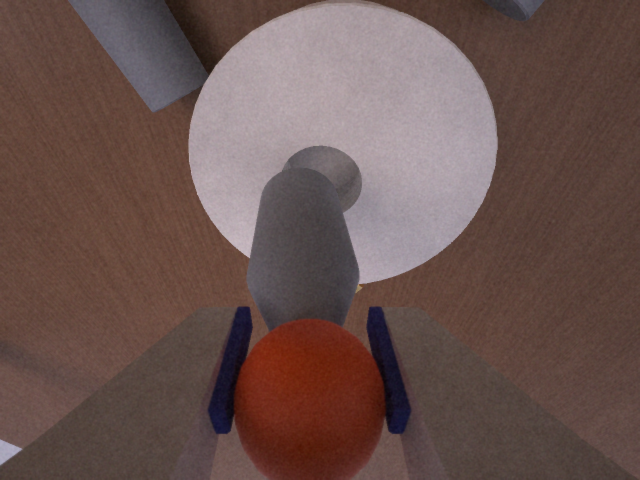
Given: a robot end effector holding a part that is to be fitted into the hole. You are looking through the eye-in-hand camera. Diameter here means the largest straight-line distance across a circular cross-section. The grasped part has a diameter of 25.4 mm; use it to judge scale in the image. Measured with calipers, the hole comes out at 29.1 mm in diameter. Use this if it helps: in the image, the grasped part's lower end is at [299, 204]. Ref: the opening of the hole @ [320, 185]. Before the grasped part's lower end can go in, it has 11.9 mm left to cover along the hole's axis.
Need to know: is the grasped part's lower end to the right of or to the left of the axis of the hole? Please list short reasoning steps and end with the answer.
Leading end at [299, 204], hole at [320, 185]
Gap along the axis ≈ 11.9 mm
Pushed straight in, it lands at [303, 185]
Its miss has a component of 17.0 px to the left
Scale that way ≈ 2.8 px/mm
Offset = 17.0 / 2.8 = 6.1 mm
Answer: Left
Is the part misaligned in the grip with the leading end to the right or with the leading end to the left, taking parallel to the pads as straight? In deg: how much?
Left, 3°
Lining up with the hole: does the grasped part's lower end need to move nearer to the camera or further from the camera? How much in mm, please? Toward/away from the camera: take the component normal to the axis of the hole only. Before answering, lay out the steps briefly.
Leading end at [299, 204], hole at [320, 185]
Gap along the axis ≈ 11.9 mm
Pushed straight in, it lands at [303, 185]
Its miss has a component of 3.2 px further from the camera
Scale that way ≈ 2.45 px/mm
Offset = 3.2 / 2.45 = 1.3 mm
Answer: Nearer, 1.3 mm
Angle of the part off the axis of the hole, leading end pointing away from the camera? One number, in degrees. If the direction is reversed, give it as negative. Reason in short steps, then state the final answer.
If it were straight, the part would be seen about 35° from end-on
It's seen about 29° from end-on
Its rear end leans 35 - 29 = 6° nearer to the camera, so its leading end points further from the camera
Answer: 6
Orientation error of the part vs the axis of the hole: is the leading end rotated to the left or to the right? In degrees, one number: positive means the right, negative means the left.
-7
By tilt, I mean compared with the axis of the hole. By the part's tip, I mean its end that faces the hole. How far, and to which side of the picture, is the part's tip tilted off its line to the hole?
7° to the left
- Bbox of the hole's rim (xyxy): [280, 145, 361, 217]
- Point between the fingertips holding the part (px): [309, 316]
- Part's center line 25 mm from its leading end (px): [302, 251]
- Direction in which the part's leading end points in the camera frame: [-0.05, -0.58, 0.81]
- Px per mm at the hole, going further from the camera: 2.5
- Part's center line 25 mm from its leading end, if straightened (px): [288, 257]
